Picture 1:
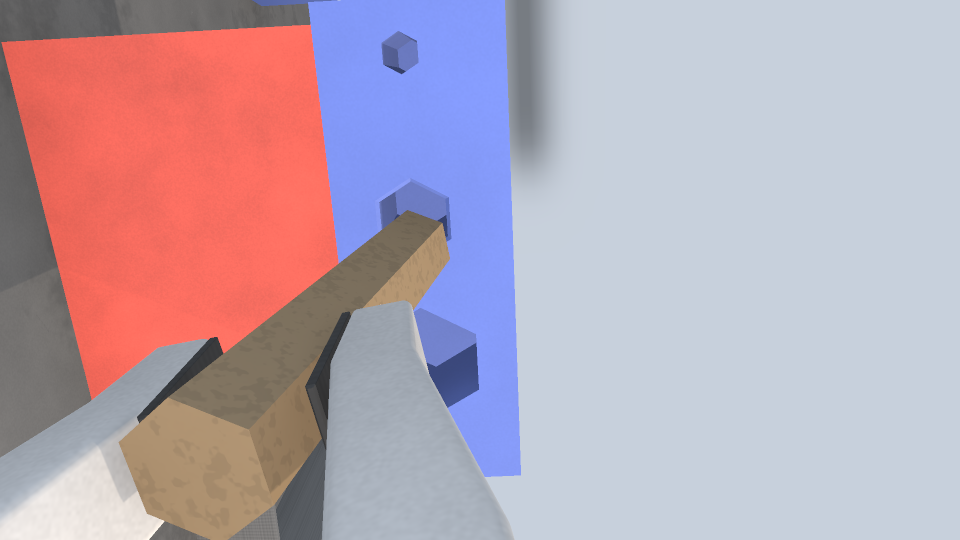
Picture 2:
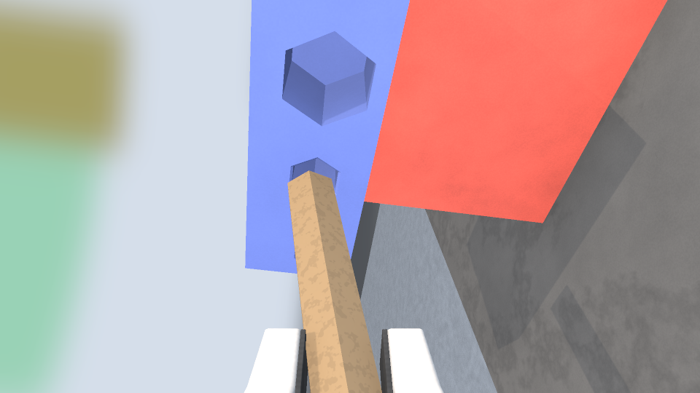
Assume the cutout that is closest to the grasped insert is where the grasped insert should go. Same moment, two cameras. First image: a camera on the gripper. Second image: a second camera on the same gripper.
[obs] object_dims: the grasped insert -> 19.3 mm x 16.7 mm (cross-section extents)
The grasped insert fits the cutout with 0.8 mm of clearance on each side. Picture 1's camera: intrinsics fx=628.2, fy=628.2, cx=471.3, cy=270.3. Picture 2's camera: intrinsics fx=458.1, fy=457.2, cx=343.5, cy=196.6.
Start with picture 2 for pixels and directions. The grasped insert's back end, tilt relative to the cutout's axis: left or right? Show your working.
Tip at (310, 190)
50 mm back along its center line: (327, 292)
If it were straight, that would be at (299, 291)
The difference has a component of 27.9 px right
At about 3.33 px/mm, that's 27.9 / 3.33 = 8.4 mm
Its back end leans asin(8.4 / 50) = 10° that way, so its tip points left
So: right
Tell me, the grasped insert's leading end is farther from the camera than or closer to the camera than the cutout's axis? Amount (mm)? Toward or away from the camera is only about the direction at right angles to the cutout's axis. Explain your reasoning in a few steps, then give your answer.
Picture 2: tip at (310, 190), cutout at (314, 180)
Picture 1: tip at (415, 245), cutout at (413, 220)
Let g be the gap along the axis, d the offset away from picture 2's camera, and s the offset to the right in picture 2
s ≈ -1.2 mm
In picture 2 it looks 3.9 mm out along the axis: 0.59 g + 0.81 d = 3.9
In picture 1 it looks 5.9 mm out along the axis: 0.23 g - 0.85 d + 0.47 s = 5.9
Solving: g = 12.4 mm, d = -4.2 mm
So: 4.2 mm closer
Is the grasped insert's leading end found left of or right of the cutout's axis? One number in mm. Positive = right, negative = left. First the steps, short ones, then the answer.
Tip at (310, 190), cutout at (314, 180)
Gap along the axis ≈ 12.4 mm
Pushed straight in, it lands at (312, 172)
Its miss has a component of 3.1 px left
Scale that way ≈ 2.45 px/mm
Offset = 3.1 / 2.45 = 1.3 mm
So: -1.3
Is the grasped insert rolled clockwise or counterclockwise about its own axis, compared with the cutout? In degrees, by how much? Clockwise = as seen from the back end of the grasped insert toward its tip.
9 degrees counterclockwise
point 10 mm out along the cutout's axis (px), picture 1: (410, 228)
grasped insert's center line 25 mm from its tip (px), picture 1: (387, 275)
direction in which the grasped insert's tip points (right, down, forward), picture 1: [0.17, -0.30, 0.94]
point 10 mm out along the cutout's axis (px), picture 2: (312, 195)
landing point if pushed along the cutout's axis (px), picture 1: (419, 234)
